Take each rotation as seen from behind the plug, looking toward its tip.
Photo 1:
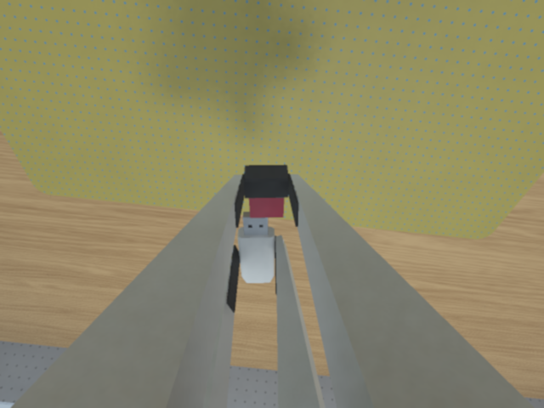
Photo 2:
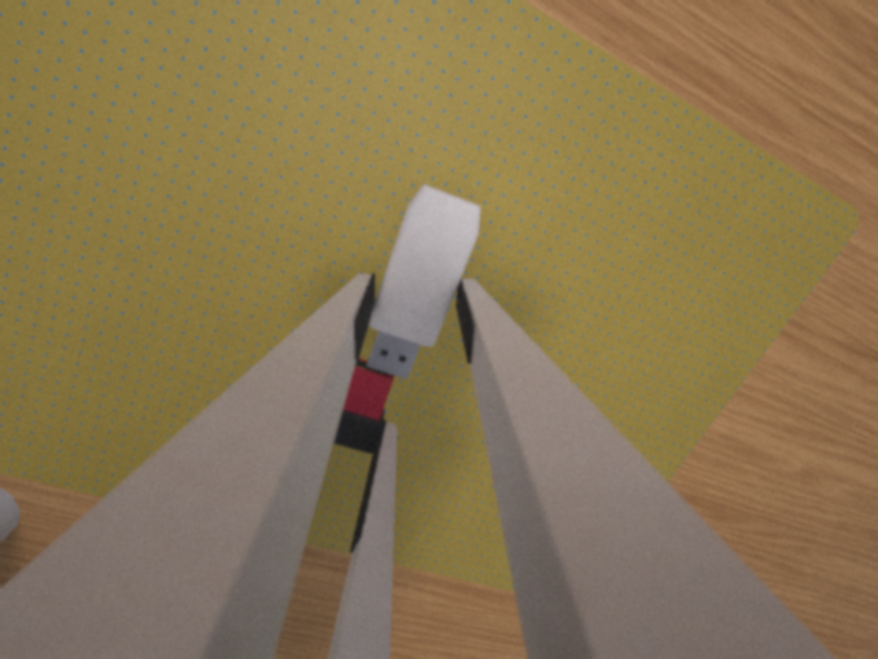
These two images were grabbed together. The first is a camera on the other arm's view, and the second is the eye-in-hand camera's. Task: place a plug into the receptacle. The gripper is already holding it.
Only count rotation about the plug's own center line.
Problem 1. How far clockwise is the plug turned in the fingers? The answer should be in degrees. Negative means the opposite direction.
+1
